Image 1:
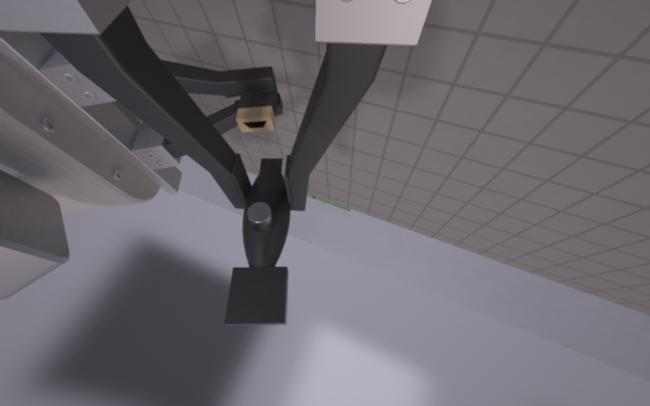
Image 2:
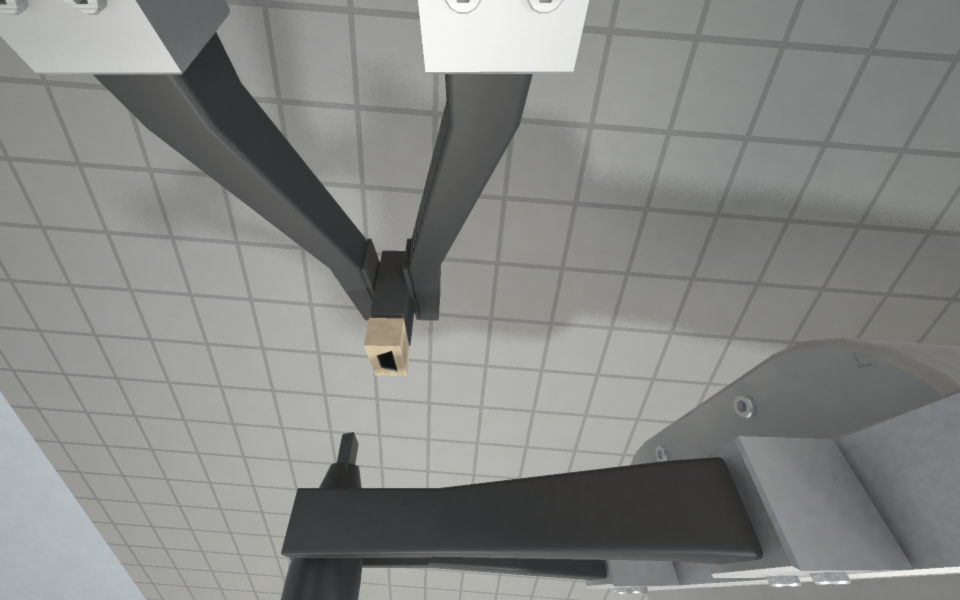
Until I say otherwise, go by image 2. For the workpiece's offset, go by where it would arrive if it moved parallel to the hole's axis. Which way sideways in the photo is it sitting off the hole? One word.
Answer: left
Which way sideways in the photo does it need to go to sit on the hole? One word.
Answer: right
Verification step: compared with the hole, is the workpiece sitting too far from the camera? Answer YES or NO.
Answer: YES
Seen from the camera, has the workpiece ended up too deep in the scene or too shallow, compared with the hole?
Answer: Too deep
